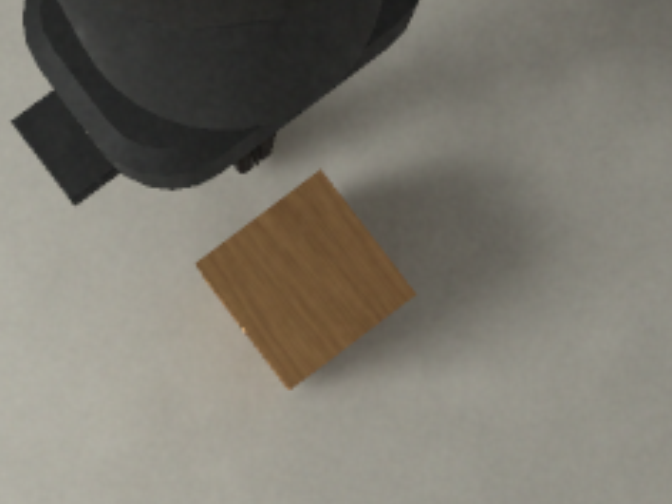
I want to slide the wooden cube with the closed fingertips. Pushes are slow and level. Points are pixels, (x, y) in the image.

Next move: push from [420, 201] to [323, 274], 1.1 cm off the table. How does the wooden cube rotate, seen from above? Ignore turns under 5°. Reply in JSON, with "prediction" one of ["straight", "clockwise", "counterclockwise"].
{"prediction": "straight"}
